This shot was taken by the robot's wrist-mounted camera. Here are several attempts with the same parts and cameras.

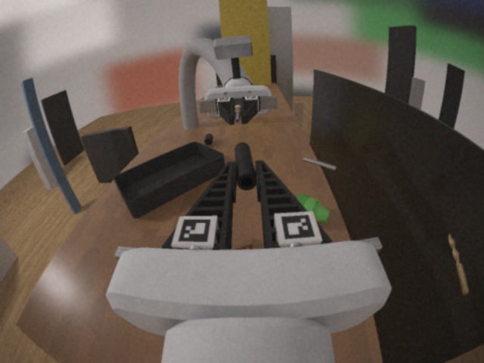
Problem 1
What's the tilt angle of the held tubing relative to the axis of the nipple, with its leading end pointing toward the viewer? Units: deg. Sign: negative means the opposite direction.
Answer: -2

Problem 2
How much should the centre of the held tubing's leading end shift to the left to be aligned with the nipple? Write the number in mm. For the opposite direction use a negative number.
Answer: 4

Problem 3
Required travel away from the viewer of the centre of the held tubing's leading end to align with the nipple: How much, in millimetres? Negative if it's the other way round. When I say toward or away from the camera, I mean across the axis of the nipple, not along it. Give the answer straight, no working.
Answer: 1
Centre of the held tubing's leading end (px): (242, 149)
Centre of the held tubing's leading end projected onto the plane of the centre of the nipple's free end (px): (241, 120)

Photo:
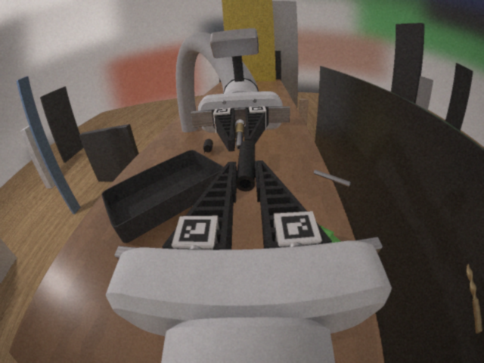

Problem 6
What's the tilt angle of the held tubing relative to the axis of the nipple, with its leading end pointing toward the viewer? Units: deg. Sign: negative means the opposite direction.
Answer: 0

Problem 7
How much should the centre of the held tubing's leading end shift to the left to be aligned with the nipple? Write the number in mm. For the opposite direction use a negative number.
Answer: 7

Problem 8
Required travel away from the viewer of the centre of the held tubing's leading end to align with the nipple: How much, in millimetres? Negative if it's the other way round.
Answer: 1
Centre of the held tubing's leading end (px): (247, 147)
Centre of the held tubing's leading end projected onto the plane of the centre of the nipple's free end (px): (247, 145)

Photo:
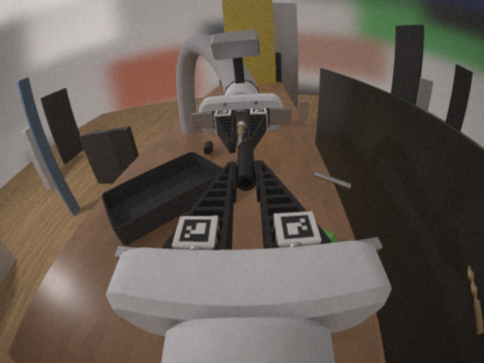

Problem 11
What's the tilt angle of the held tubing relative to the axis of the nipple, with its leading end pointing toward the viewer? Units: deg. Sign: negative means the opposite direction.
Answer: -1

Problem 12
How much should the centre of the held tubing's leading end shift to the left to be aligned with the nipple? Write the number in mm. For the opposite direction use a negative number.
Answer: 4

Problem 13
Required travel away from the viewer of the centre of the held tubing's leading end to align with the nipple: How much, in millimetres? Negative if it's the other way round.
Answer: 1
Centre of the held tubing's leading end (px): (245, 147)
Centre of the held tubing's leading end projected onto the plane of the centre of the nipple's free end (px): (245, 147)

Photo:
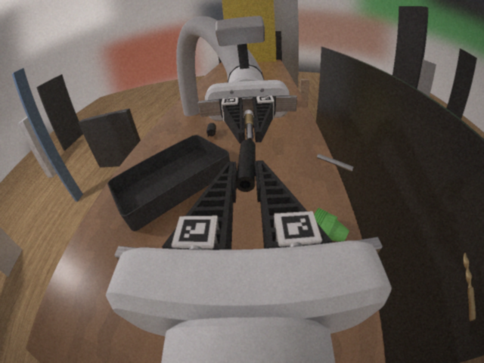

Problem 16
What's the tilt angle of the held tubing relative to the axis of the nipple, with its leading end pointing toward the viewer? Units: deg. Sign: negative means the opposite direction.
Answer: -4

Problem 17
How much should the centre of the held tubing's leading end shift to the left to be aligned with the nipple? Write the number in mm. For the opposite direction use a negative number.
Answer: -2

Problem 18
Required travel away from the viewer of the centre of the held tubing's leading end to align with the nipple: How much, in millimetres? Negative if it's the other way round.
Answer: 0
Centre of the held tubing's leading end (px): (248, 146)
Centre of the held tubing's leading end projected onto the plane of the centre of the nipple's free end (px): (247, 140)

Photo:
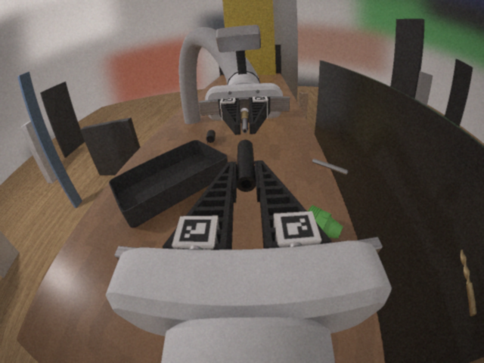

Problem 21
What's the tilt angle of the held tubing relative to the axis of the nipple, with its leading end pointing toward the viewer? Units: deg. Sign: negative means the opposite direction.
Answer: 0

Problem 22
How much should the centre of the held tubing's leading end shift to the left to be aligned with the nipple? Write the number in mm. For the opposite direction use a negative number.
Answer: 0

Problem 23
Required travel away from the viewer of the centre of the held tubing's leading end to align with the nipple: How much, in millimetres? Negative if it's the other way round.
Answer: 0
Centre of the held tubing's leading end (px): (245, 146)
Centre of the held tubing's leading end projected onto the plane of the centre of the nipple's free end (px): (244, 131)

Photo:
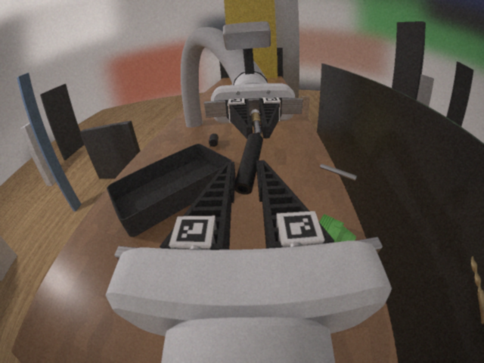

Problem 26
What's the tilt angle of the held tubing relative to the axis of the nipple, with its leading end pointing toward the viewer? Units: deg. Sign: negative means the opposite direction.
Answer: 13

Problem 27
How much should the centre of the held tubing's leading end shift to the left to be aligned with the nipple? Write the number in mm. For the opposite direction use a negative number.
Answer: -3

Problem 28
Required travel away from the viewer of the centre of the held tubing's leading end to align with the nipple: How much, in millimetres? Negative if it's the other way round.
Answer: 1
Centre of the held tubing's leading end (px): (255, 138)
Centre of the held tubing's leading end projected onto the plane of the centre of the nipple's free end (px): (254, 134)

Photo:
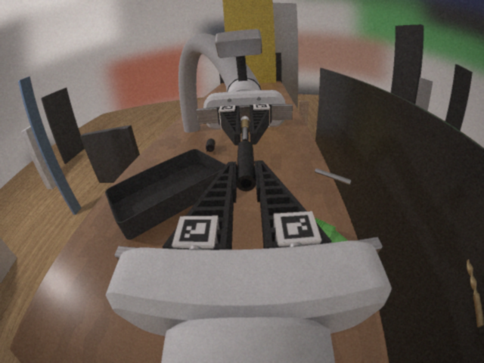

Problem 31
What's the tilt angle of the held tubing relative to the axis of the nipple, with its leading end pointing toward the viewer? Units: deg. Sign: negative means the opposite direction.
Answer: 0

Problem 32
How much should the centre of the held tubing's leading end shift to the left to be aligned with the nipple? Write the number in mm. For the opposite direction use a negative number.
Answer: 0

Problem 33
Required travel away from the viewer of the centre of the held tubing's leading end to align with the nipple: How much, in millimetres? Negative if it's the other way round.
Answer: 0
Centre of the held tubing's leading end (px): (245, 147)
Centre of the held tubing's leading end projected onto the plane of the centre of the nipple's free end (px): (245, 141)

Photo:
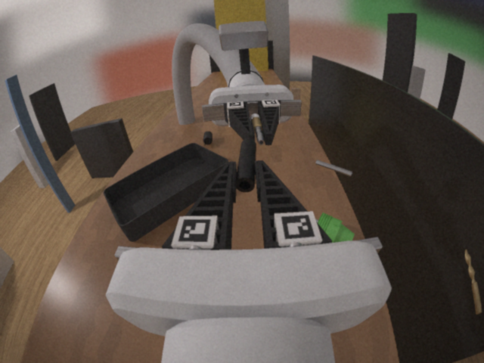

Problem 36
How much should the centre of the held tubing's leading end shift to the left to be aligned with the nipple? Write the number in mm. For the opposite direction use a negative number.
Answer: -10
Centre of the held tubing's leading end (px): (248, 144)
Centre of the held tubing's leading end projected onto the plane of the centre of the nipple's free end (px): (248, 142)
